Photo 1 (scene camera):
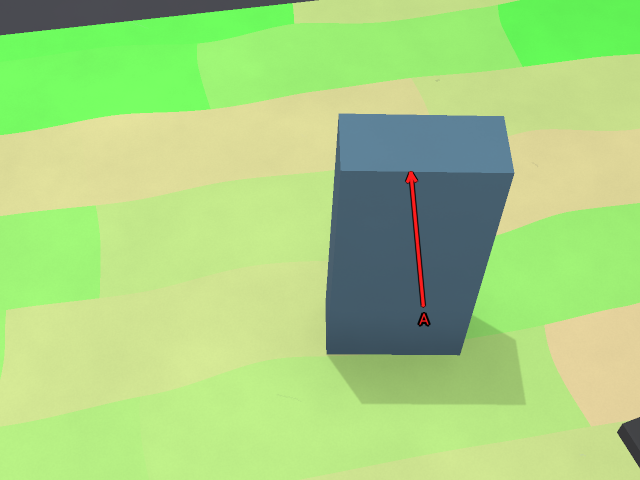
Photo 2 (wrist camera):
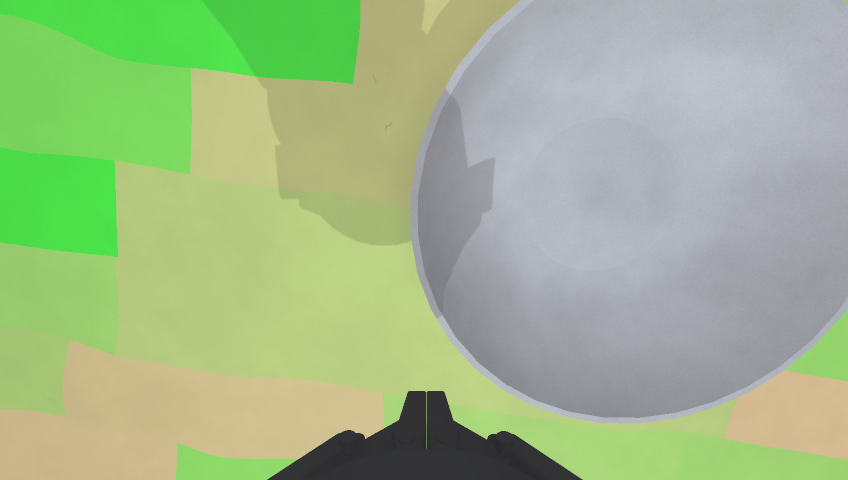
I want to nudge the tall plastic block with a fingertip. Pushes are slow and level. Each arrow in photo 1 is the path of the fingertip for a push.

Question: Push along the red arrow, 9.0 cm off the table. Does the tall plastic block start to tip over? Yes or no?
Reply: Yes
